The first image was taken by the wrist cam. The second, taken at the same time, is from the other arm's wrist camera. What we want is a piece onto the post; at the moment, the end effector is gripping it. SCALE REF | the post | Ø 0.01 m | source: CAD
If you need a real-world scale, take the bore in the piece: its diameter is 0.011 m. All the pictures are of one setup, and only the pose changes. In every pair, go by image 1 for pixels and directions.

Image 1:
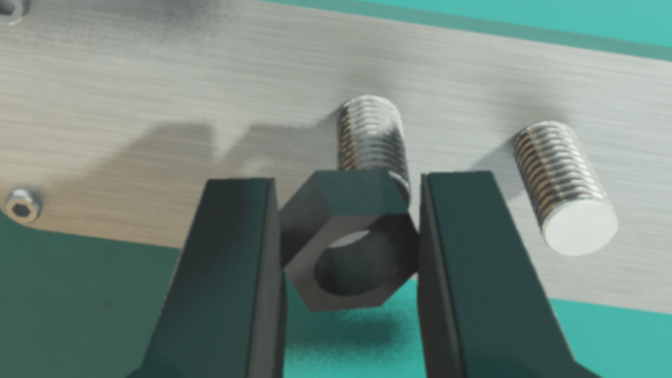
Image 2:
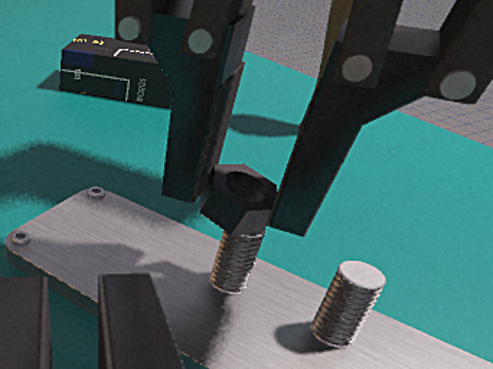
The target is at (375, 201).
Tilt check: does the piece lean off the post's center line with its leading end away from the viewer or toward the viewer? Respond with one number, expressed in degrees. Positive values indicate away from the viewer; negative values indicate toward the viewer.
-5

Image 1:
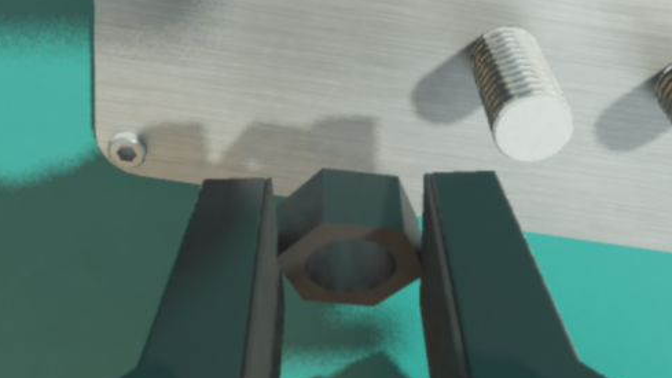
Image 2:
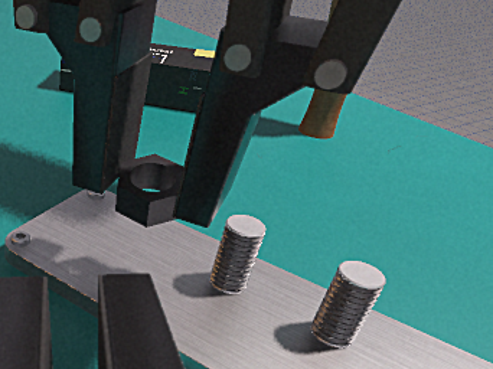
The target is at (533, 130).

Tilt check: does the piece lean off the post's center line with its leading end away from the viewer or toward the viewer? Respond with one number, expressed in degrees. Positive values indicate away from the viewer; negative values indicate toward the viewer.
-11

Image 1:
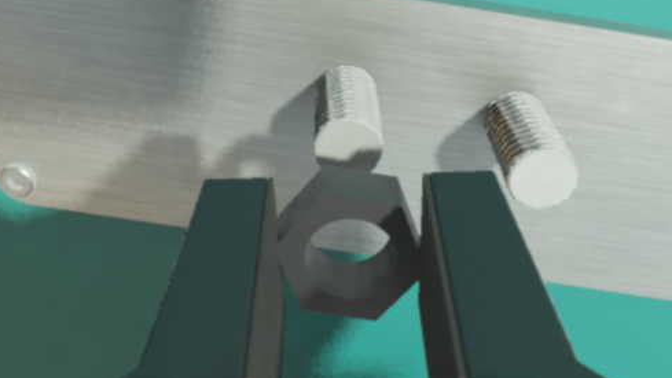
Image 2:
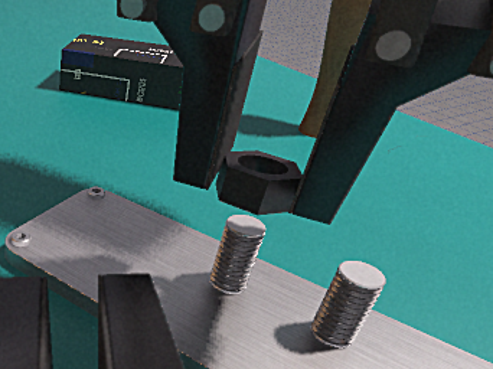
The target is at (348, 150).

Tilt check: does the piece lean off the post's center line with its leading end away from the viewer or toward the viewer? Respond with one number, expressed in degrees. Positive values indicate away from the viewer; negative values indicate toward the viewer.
6
